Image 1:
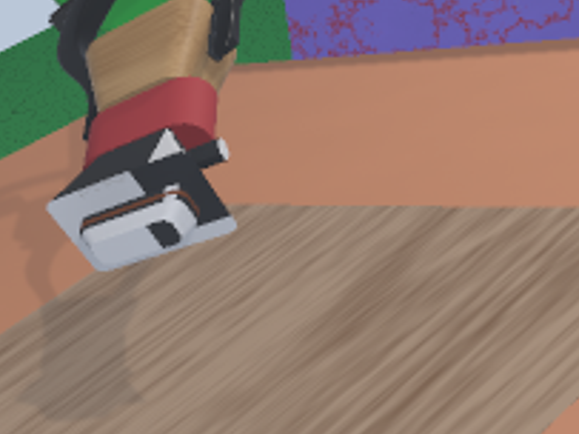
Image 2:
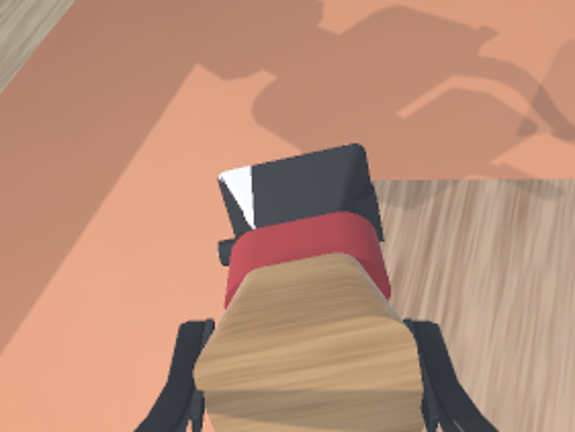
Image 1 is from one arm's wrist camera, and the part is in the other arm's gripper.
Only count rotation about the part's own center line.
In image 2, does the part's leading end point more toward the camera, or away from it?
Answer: away
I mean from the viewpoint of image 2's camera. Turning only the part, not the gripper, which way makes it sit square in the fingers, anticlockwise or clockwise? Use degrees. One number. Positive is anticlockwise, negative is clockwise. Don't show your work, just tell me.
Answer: -13
